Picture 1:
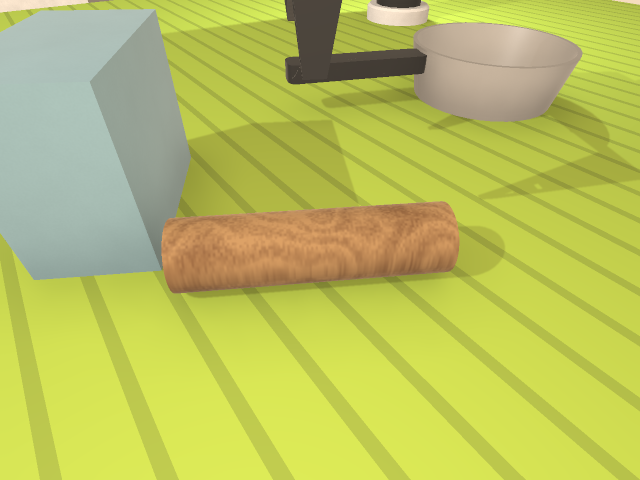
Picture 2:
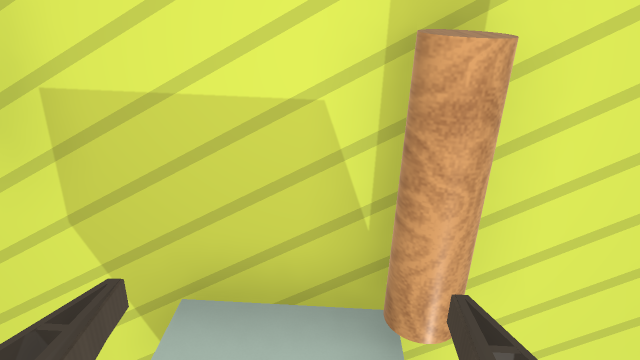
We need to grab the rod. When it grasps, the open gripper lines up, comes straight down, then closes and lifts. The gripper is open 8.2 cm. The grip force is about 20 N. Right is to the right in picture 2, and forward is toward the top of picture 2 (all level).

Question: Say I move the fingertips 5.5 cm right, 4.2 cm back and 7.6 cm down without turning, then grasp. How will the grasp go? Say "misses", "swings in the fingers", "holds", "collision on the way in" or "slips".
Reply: holds
